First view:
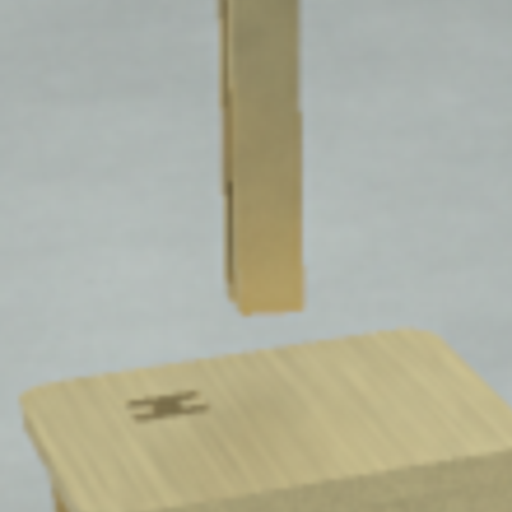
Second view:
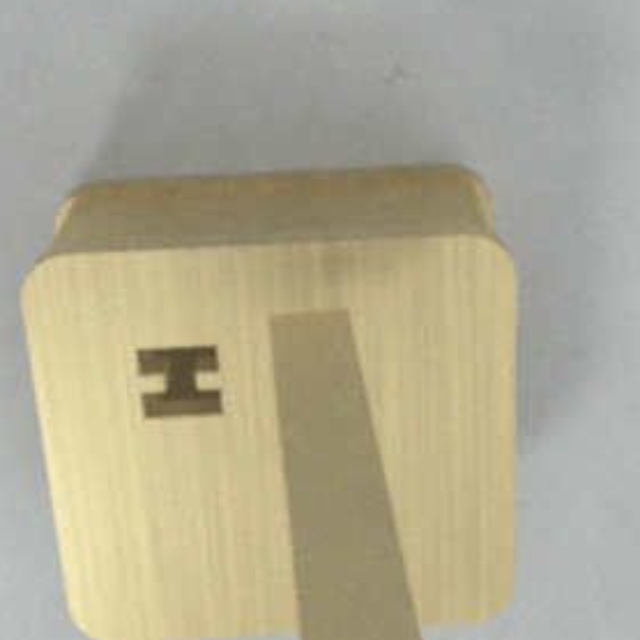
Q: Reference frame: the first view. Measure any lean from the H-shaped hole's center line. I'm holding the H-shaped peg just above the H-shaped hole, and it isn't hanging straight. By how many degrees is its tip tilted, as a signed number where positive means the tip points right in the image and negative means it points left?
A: -5°

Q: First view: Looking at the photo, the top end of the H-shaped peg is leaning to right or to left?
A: right

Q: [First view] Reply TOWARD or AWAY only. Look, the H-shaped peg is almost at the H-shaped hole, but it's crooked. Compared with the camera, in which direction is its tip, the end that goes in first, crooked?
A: AWAY

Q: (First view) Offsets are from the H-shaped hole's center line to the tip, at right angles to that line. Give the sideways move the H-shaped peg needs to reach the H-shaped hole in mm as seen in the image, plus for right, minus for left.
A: -18.3 mm

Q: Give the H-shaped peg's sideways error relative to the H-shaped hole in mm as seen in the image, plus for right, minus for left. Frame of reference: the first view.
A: +18.3 mm

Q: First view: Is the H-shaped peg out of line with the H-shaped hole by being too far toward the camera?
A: No

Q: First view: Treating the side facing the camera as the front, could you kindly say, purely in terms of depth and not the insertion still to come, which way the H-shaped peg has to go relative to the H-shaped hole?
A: Toward the front

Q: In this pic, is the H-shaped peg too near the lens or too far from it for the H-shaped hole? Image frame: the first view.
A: Too far
